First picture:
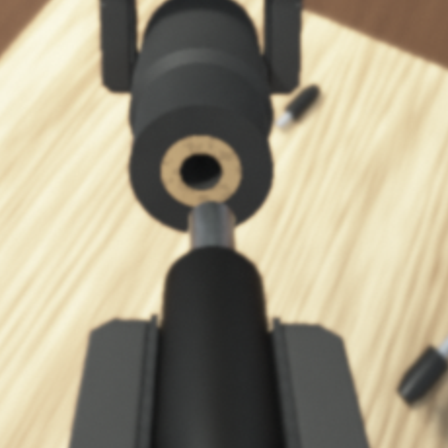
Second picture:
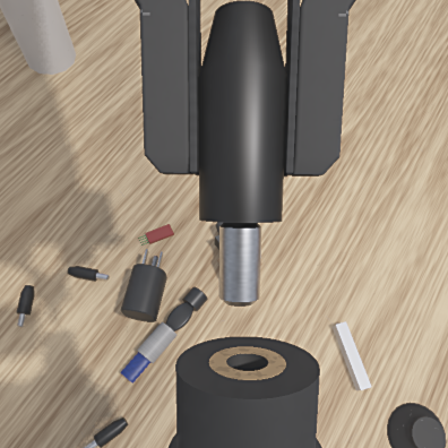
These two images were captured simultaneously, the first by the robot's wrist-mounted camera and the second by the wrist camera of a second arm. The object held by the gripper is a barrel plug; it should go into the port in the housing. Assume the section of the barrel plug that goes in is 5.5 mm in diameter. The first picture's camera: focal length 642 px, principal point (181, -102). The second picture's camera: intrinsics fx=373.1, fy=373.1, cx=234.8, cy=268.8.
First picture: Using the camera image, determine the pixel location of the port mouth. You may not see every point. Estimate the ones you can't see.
(201, 171)
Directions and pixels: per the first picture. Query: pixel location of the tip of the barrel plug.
(211, 216)
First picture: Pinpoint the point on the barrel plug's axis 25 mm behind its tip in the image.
(217, 425)
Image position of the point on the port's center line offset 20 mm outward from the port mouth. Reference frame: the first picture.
(201, 293)
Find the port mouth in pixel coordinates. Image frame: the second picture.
(247, 361)
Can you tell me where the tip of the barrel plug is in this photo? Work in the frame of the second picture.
(239, 302)
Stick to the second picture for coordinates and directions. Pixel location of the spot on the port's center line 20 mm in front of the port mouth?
(250, 216)
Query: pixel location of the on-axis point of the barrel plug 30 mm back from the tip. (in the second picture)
(243, 60)
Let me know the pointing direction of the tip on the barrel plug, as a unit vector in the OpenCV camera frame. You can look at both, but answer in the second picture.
[-0.01, 0.98, 0.18]
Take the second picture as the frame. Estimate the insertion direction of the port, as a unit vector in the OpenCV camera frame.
[-0.01, 0.98, 0.18]
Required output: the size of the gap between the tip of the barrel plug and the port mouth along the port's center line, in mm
8.5 mm
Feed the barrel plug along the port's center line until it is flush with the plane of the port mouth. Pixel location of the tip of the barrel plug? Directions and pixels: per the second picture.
(238, 361)
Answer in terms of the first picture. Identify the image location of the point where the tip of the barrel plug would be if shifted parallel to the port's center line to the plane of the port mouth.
(210, 171)
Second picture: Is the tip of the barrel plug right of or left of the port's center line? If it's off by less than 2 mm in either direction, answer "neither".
neither
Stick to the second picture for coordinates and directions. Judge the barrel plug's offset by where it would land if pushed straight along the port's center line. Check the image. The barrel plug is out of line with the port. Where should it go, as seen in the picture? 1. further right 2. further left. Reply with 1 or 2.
1
